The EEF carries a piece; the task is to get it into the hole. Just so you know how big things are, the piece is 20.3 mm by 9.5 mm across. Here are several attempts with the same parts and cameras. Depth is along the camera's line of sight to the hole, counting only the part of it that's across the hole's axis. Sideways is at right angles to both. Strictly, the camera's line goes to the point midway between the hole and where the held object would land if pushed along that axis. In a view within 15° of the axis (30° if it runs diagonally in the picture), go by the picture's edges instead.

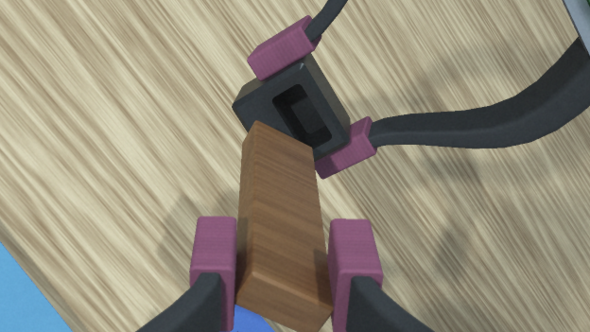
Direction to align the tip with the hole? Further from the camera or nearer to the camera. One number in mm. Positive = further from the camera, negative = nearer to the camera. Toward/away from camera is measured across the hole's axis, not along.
-4.9

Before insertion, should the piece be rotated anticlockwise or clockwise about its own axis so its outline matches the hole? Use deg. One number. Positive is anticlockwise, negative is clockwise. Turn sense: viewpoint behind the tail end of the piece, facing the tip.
-28.6

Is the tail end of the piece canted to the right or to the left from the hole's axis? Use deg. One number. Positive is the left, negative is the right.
-7.7
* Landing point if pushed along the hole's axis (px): (282, 128)

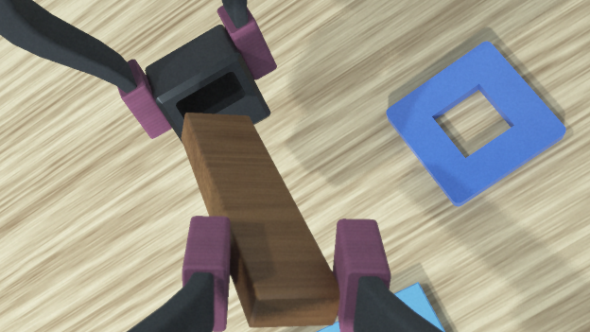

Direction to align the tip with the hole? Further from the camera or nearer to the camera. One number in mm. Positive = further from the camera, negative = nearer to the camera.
3.4

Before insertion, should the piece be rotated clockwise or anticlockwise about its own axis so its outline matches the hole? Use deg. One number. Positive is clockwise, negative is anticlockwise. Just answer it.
-36.8

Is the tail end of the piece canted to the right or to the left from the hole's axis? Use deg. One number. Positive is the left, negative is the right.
0.2
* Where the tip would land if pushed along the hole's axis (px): (200, 94)

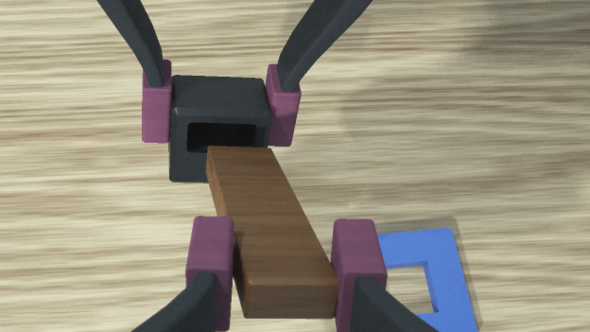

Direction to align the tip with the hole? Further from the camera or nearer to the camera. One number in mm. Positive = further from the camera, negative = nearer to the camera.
-4.8

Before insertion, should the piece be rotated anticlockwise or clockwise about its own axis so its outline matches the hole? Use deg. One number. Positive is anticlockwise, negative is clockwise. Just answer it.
1.5

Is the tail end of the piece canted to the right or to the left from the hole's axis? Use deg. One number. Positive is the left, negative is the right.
-4.4
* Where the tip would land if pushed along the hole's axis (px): (236, 149)

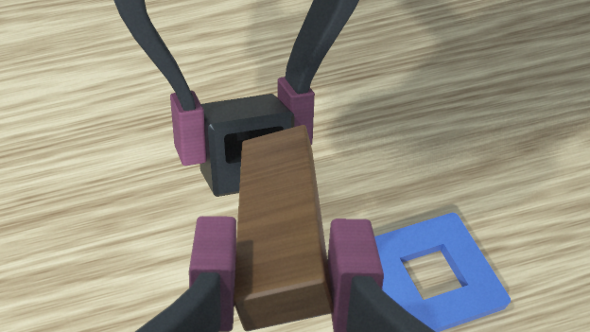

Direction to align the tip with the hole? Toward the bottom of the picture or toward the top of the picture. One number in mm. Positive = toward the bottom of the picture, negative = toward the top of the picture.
10.9

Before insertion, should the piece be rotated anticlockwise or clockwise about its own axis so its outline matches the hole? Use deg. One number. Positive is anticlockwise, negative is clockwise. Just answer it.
-13.8

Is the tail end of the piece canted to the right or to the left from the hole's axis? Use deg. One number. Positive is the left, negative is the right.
16.6
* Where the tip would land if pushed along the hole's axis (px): (251, 115)

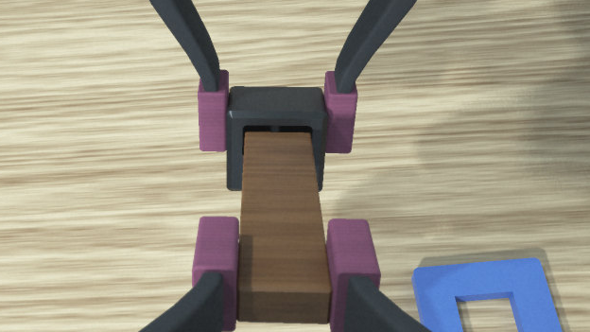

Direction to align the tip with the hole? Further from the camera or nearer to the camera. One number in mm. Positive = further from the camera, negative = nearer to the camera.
0.0

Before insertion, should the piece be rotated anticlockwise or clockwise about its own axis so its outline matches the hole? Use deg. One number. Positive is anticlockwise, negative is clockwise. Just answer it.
0.0

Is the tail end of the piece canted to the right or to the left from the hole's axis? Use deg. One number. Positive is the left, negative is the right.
0.0
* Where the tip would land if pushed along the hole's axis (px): (277, 142)
